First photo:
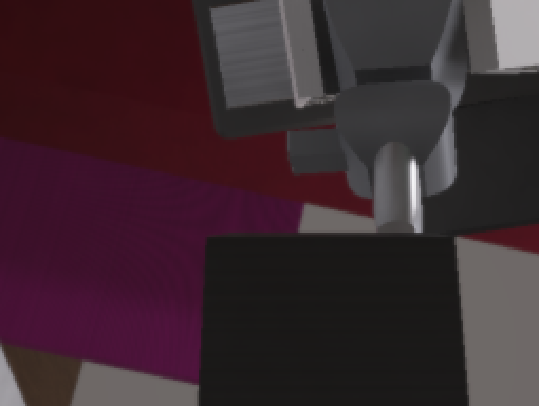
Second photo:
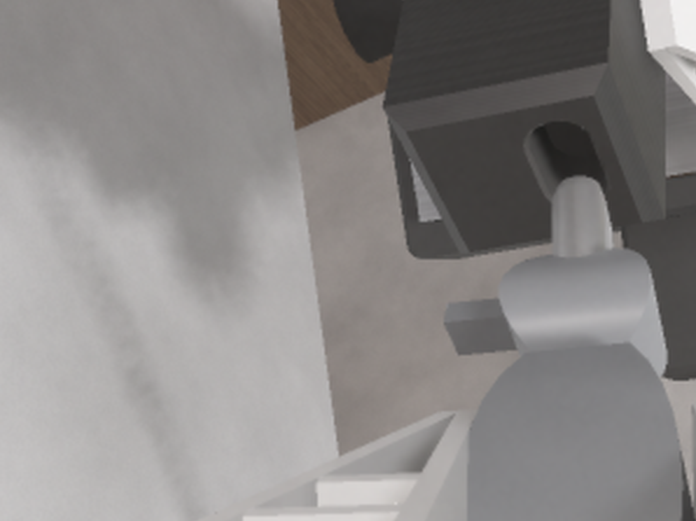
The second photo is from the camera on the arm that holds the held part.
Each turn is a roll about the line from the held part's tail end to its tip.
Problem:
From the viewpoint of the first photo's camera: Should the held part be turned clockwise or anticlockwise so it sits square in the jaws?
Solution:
anticlockwise
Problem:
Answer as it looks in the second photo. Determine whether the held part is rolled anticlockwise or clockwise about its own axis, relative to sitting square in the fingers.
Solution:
anticlockwise
